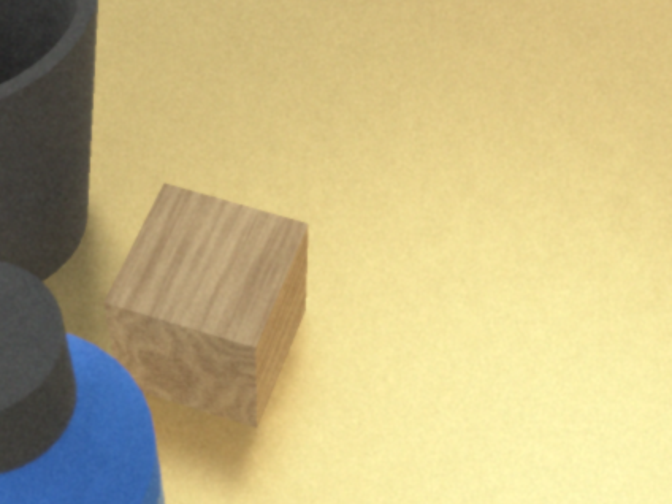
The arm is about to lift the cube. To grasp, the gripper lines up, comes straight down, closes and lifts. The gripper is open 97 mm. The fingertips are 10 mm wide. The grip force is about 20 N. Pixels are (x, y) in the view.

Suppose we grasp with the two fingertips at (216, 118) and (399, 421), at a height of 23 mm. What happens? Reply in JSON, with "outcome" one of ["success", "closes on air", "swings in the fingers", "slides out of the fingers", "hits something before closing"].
{"outcome": "slides out of the fingers"}
